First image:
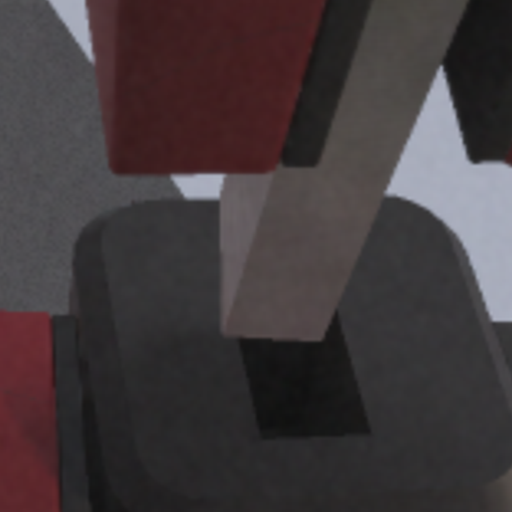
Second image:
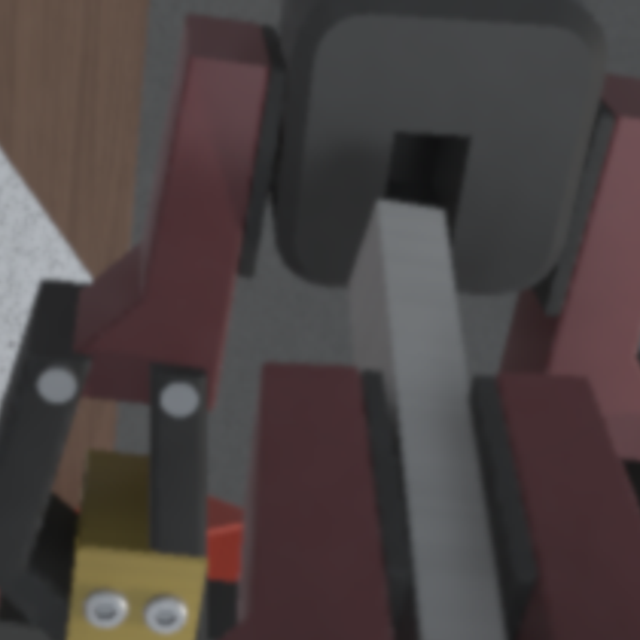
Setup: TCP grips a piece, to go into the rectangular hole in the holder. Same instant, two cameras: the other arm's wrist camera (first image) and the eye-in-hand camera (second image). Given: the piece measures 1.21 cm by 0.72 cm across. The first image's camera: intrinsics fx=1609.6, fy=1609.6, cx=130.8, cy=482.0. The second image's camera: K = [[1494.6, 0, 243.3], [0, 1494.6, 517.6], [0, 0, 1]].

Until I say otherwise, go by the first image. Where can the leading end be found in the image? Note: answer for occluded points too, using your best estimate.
(269,266)

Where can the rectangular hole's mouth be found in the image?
(299,369)

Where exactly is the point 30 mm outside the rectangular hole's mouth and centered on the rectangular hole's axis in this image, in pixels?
(381,68)

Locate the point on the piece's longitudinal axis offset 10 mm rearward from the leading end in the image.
(296,186)

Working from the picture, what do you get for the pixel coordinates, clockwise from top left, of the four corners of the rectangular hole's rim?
(230,307), (335,304), (371,434), (261,439)

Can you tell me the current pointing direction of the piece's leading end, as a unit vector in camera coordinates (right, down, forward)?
[-0.11, 0.42, 0.90]

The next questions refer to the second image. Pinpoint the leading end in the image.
(394,249)

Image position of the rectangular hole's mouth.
(423,189)

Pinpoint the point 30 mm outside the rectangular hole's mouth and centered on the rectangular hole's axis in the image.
(464,327)

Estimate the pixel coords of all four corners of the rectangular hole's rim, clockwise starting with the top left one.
(394,131), (472,135), (451,245), (377,241)

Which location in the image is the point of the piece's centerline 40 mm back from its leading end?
(426,538)

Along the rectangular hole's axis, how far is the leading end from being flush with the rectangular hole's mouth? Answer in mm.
12.8 mm

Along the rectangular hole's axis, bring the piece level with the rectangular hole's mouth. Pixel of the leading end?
(381,194)

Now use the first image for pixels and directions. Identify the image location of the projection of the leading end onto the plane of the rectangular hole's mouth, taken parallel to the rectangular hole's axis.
(243,380)

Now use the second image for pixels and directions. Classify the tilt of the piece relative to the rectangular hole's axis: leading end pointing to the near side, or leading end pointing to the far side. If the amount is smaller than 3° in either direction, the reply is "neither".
Near side

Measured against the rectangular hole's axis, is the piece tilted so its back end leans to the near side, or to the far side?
Far side

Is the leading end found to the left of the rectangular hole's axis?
Yes

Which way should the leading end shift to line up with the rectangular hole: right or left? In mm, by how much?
Right, 4.8 mm

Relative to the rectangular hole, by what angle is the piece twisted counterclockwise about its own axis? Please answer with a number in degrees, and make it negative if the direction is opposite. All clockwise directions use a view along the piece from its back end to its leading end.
-7

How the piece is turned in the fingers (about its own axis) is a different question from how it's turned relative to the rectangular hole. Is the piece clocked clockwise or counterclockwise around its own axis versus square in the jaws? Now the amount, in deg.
Clockwise, 7°
